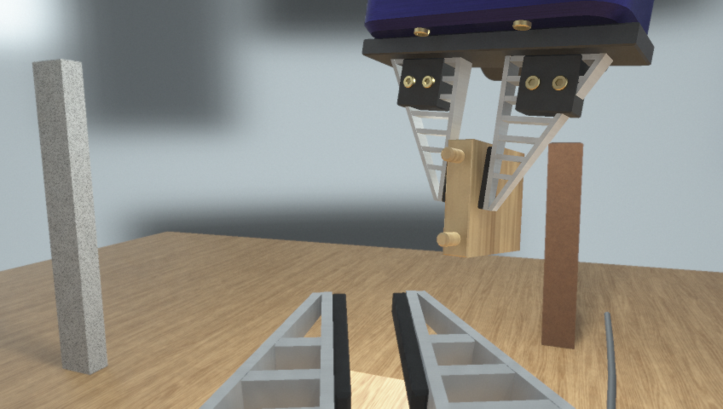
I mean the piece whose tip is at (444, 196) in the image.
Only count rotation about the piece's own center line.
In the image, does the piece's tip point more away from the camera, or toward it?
Toward

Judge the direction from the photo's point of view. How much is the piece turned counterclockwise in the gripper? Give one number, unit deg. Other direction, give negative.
7

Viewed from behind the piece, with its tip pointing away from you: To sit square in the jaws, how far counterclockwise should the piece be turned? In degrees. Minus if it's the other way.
7

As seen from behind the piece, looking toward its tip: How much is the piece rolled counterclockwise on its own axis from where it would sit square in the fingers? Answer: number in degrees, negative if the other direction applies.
-7

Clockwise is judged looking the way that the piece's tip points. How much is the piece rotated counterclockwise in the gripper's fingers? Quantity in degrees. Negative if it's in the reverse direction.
-7
